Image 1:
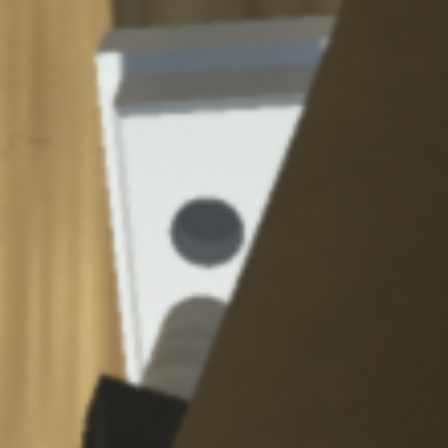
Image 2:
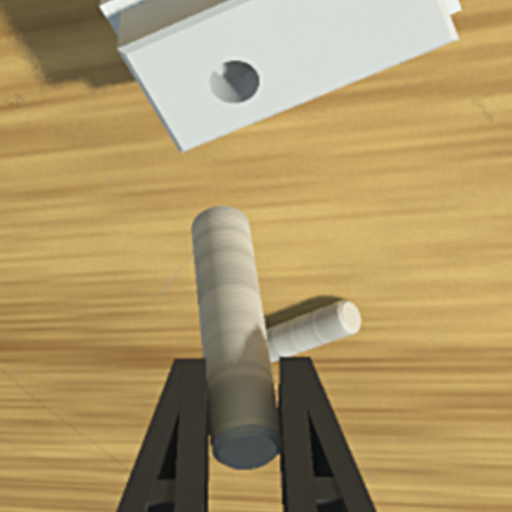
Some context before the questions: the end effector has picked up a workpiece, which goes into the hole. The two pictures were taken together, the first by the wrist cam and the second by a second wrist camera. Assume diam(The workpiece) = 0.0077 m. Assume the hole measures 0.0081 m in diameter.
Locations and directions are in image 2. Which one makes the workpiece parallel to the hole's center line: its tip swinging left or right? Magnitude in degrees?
right, 2 degrees
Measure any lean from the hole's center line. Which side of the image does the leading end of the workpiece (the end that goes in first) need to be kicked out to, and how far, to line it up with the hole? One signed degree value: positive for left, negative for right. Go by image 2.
-2°
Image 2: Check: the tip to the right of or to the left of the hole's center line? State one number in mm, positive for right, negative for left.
-3.7
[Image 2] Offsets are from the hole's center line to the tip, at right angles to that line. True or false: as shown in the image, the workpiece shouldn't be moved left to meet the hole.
True
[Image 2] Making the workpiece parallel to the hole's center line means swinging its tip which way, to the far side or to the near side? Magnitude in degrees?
far side, 4 degrees
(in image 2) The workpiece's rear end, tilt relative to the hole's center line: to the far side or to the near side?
far side
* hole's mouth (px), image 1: [207, 232]
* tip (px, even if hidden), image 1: [204, 332]
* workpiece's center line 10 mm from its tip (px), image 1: [190, 380]
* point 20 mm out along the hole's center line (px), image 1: [200, 301]
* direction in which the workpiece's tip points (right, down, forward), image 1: [0.13, -0.41, 0.90]
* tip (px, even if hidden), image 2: [219, 223]
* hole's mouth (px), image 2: [234, 82]
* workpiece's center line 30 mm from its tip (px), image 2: [242, 407]
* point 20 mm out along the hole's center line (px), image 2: [241, 153]
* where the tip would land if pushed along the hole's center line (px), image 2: [211, 84]
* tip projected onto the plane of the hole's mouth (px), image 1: [217, 201]
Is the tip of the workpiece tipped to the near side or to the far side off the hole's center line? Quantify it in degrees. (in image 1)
near side, 2 degrees
